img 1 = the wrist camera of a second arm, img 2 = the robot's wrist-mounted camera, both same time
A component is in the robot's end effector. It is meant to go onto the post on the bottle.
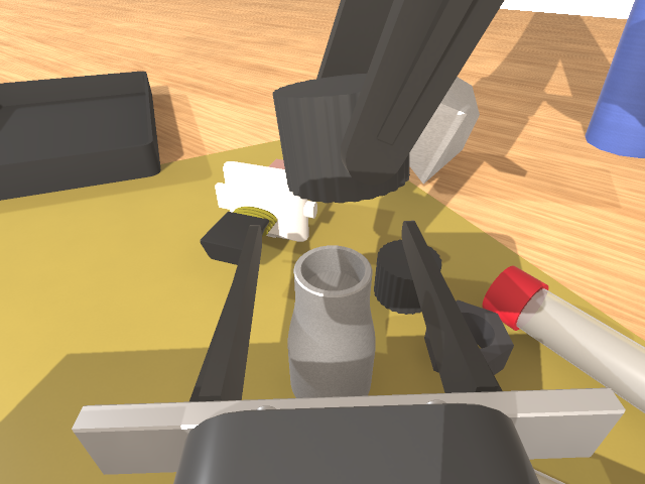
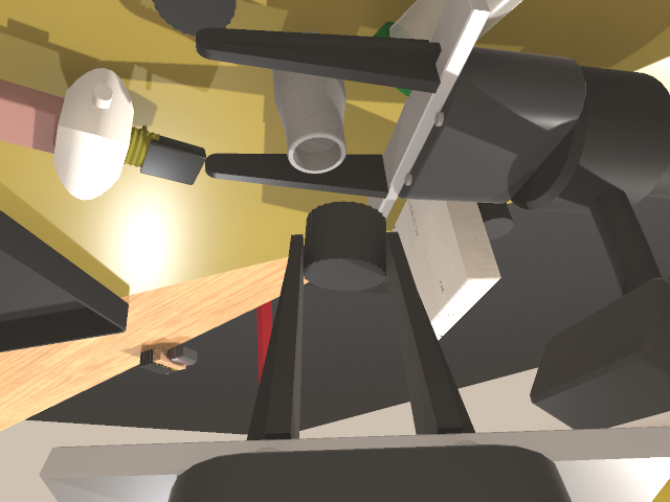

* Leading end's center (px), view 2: (346, 222)
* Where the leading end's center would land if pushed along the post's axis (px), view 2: (335, 151)
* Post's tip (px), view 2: (317, 154)
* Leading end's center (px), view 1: (347, 178)
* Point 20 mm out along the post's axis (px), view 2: (322, 198)
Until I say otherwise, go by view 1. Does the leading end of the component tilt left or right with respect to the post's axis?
Right
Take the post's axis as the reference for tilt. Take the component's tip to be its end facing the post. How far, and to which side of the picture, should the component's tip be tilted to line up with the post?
7° to the left
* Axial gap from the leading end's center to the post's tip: 31.6 mm
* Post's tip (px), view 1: (333, 268)
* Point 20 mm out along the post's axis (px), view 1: (334, 207)
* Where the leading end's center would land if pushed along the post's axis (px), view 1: (343, 284)
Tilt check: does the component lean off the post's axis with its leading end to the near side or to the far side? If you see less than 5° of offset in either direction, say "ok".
Near side
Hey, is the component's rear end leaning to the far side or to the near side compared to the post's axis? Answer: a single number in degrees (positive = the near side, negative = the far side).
-8
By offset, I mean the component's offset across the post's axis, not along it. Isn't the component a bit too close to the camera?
Yes
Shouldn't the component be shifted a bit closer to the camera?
No
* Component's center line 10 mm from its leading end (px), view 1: (344, 132)
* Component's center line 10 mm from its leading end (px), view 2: (345, 249)
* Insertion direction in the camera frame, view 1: [0.00, 0.80, 0.60]
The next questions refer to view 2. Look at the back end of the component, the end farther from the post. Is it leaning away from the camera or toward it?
Away
